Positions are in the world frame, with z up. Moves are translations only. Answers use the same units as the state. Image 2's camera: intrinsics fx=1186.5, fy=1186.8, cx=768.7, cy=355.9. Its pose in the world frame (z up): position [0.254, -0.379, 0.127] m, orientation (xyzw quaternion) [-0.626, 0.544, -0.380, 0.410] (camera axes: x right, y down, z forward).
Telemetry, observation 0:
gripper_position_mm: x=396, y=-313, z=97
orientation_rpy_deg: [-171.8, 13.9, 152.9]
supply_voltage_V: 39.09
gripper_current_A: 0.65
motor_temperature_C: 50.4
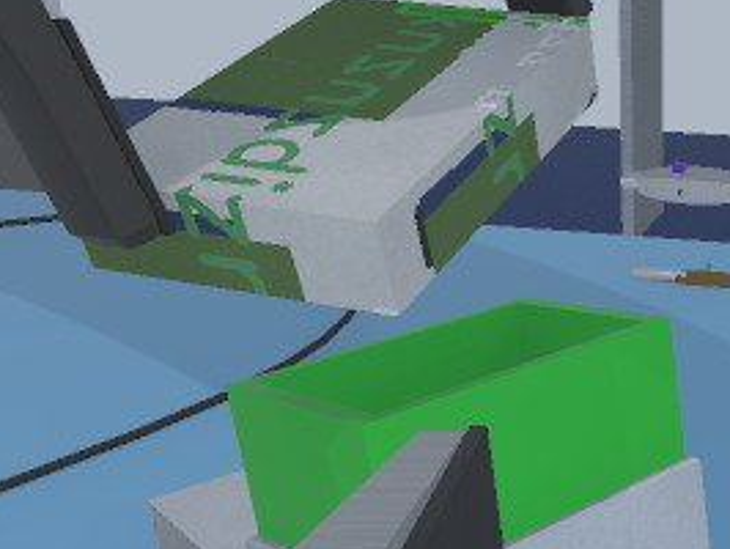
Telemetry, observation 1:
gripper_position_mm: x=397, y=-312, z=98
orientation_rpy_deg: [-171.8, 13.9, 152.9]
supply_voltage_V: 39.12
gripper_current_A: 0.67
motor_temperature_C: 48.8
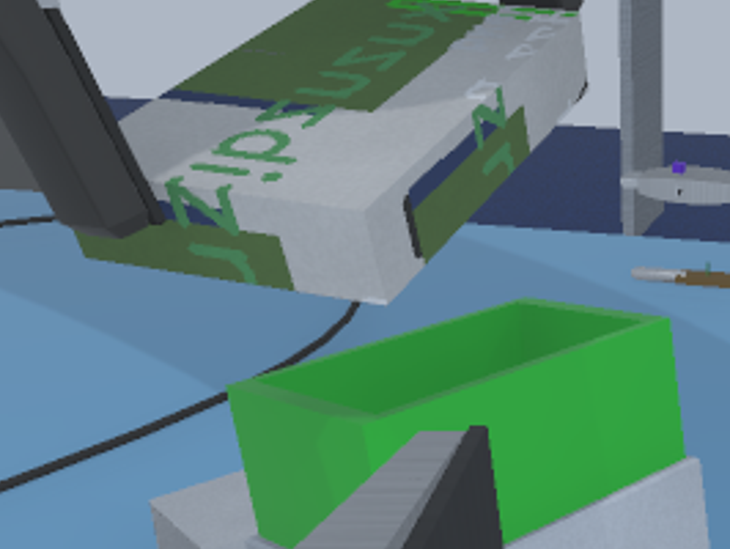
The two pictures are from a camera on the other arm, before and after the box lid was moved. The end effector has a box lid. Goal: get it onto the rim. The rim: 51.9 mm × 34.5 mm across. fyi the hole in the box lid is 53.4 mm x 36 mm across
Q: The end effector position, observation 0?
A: x=396, y=-313, z=97
